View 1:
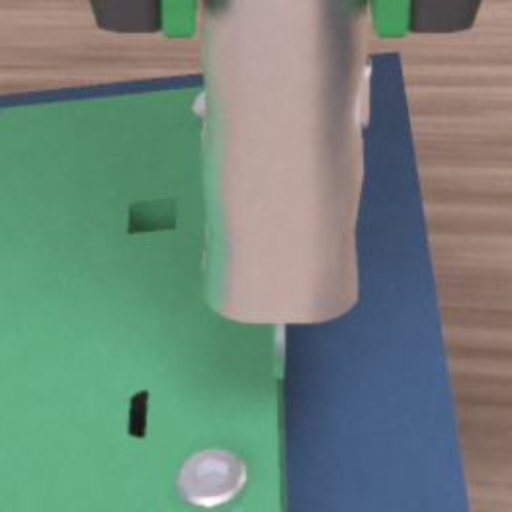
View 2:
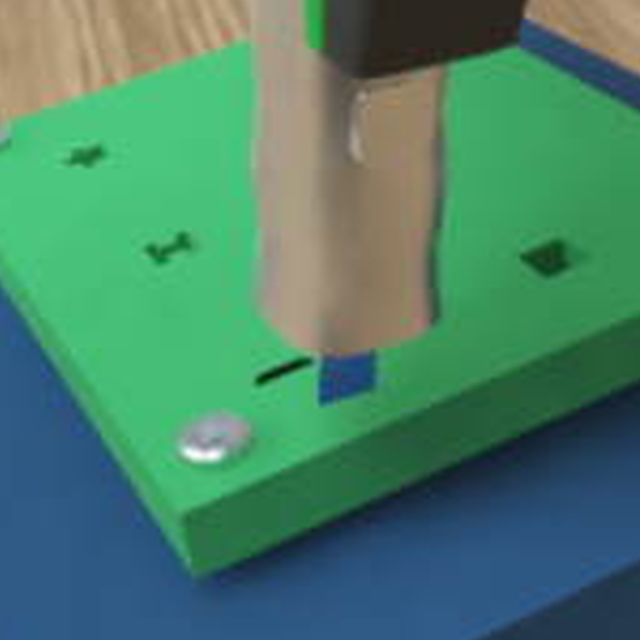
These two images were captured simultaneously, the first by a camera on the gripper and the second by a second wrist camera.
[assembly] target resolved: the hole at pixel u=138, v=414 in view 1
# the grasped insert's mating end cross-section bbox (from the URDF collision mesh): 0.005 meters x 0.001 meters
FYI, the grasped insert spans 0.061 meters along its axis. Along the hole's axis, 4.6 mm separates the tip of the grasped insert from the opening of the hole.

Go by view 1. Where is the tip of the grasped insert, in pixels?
(278, 361)
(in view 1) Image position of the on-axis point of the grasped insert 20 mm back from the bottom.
(281, 160)
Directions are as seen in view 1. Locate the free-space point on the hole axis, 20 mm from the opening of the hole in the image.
(96, 244)
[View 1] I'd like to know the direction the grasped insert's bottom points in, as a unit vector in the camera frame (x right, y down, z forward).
[0.00, 0.90, 0.44]
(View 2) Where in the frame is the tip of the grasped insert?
(344, 394)
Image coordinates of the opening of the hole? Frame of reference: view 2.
(283, 370)
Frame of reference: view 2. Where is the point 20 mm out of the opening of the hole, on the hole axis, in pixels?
(237, 160)
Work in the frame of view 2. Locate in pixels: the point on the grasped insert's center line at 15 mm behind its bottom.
(348, 228)
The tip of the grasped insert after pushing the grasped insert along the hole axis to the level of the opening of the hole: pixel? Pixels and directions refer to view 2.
(354, 443)
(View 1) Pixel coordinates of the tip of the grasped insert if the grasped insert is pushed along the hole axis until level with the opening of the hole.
(284, 398)
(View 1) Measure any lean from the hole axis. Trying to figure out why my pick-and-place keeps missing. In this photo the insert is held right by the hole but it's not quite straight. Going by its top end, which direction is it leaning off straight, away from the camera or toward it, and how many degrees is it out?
Away from the camera, 6.6°
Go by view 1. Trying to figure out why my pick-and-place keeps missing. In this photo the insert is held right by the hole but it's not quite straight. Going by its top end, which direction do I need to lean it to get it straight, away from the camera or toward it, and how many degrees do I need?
Toward the camera, 6.6°
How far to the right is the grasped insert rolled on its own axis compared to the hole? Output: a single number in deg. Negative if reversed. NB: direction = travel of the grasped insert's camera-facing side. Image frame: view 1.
0.9
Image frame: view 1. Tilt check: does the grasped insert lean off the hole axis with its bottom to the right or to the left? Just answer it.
left
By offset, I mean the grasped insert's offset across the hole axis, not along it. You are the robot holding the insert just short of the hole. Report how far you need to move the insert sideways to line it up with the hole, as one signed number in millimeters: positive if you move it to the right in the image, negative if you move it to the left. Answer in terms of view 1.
-12.8 mm
